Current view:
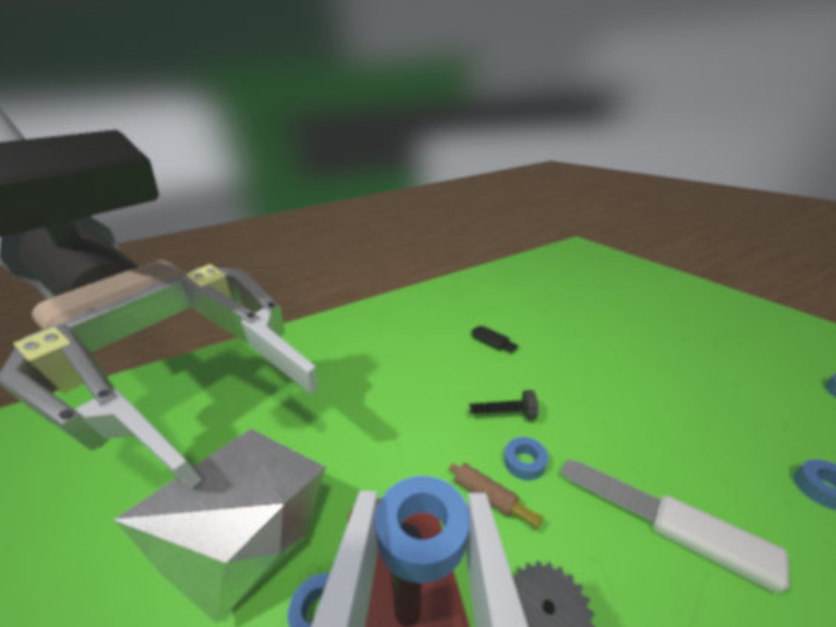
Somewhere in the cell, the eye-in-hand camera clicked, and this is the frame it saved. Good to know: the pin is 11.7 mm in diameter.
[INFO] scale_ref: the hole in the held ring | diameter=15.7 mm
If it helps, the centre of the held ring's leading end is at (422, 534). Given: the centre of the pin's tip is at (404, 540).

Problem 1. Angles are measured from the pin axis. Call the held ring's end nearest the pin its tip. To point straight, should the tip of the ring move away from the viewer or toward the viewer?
away
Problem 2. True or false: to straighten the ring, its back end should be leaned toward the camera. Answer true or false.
true
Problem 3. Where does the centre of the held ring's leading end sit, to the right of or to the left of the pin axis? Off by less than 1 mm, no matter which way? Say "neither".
Right
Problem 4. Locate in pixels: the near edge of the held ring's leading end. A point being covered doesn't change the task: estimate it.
(423, 583)
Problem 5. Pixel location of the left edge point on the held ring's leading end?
(377, 536)
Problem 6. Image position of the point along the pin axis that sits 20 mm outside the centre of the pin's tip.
(403, 506)
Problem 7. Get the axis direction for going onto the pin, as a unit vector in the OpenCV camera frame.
[-0.02, 0.81, 0.58]
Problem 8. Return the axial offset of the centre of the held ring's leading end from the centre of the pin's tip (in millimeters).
4 mm
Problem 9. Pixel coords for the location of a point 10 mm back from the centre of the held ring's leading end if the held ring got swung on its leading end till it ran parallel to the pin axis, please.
(422, 518)
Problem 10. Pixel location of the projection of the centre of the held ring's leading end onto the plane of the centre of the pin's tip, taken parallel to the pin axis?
(422, 540)
